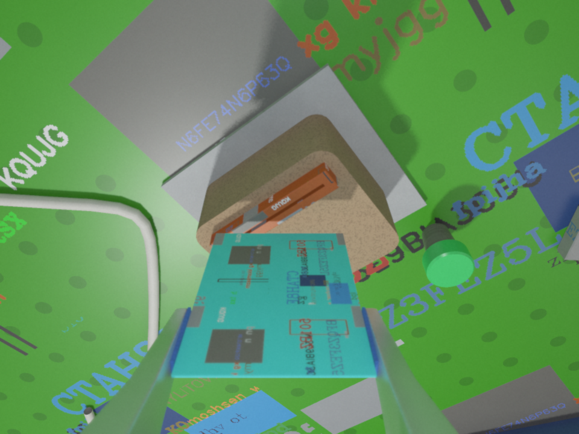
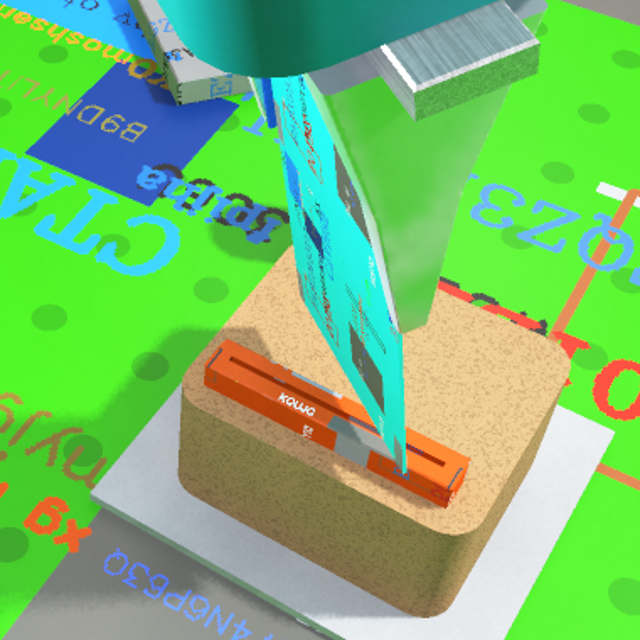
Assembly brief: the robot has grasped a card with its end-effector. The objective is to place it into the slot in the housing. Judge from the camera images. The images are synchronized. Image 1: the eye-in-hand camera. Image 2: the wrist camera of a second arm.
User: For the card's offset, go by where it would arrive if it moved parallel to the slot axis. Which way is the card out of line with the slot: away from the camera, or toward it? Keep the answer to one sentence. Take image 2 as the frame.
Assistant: It is out of line away from the camera.
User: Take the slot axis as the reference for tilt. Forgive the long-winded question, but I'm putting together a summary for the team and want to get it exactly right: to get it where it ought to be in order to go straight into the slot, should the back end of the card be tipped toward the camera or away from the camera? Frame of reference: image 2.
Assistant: Away
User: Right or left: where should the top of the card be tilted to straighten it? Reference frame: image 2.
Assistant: right
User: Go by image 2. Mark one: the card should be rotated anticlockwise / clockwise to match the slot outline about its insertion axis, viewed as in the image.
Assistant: anticlockwise
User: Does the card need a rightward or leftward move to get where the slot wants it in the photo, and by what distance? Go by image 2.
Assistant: Leftward, 2.3 mm
